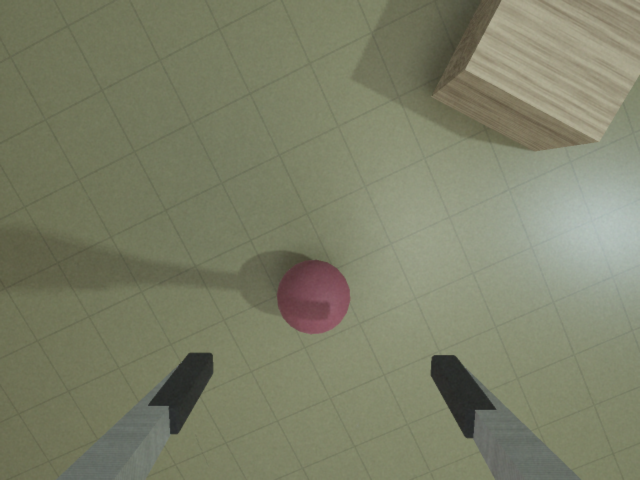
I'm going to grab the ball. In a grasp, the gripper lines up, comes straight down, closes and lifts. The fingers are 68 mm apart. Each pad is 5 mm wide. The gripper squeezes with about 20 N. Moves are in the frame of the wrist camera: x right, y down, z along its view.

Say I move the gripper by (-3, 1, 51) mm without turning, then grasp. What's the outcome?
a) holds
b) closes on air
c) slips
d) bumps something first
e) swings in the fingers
c
